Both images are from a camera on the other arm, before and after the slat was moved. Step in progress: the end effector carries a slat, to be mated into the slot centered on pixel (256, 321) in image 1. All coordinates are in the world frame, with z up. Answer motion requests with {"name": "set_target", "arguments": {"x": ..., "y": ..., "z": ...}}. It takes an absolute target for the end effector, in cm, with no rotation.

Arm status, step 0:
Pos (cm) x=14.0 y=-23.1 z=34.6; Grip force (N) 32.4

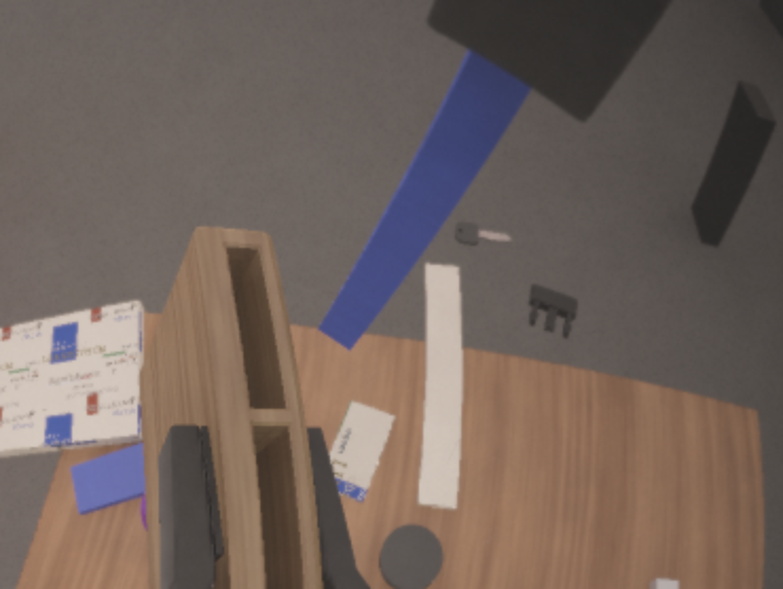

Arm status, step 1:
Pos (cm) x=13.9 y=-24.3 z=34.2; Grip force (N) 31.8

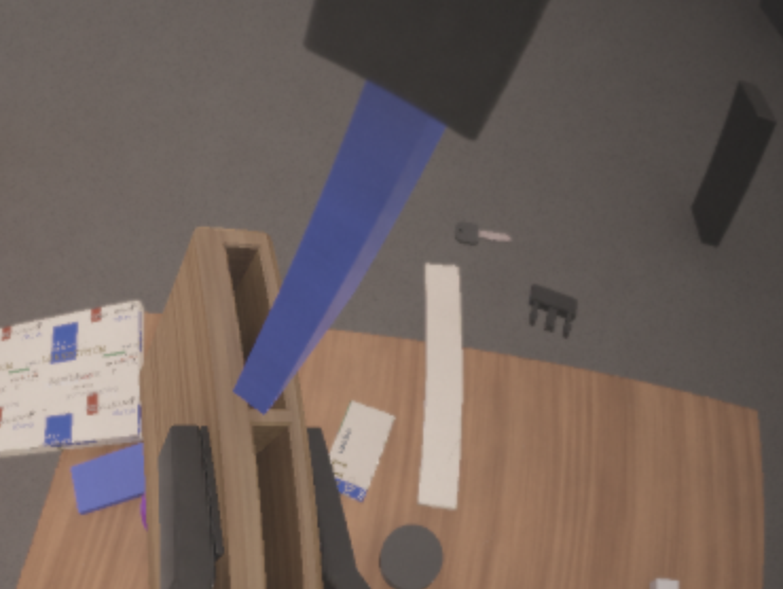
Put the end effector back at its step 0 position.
{"name": "set_target", "arguments": {"x": 14.0, "y": -23.1, "z": 34.6}}
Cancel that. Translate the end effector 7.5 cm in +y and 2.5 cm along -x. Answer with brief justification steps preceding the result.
Now at x=13.9 y=-24.3 z=34.2
Move by x=-2.5 y=7.5 z=0.0
x: 13.9 - 2.5 = 11.4
y: -24.3 + 7.5 = -16.8
z: 34.2 + 0.0 = 34.2
Answer: {"name": "set_target", "arguments": {"x": 11.4, "y": -16.8, "z": 34.2}}
